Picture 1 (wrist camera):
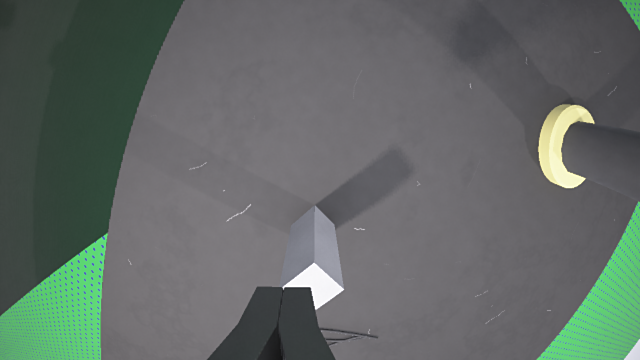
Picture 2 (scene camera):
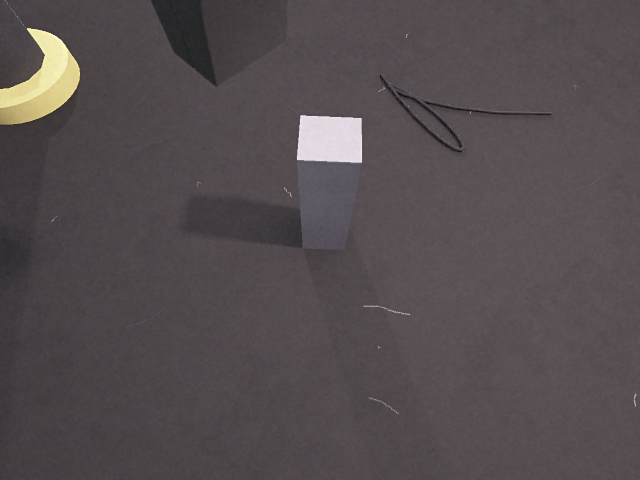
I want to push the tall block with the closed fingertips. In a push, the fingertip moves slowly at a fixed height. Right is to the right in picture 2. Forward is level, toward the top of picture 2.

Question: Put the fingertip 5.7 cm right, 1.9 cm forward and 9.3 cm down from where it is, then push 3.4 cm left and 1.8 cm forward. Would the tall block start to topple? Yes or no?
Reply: Yes

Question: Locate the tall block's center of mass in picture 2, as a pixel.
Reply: (326, 195)
